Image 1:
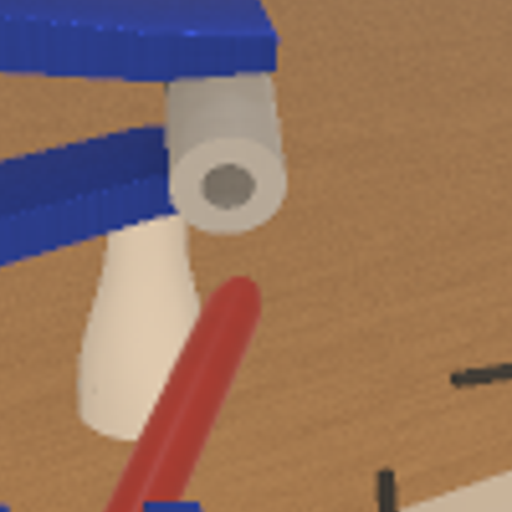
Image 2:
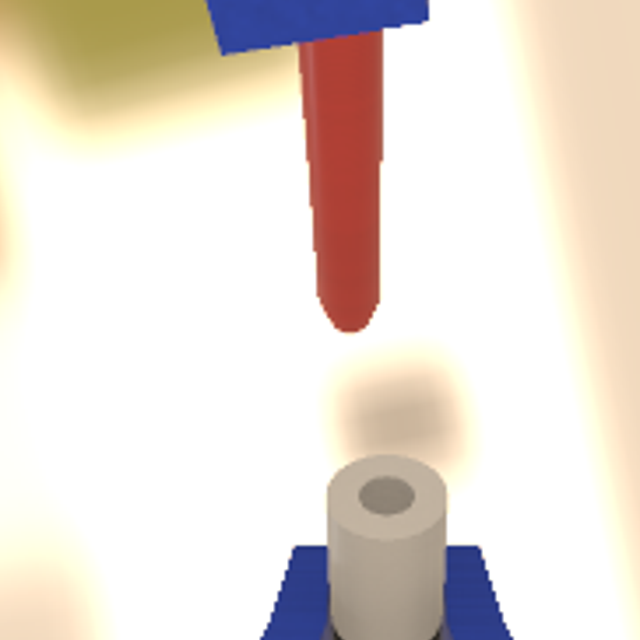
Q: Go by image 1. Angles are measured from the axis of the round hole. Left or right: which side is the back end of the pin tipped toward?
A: Left
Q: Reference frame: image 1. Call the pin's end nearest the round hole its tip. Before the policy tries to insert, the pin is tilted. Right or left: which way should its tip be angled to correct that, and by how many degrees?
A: Left, 19 degrees
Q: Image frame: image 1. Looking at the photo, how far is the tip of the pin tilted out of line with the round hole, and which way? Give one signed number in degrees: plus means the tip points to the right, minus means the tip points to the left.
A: 19°
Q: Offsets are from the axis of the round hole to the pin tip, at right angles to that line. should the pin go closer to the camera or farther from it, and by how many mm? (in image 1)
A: farther from the camera, 3.8 mm
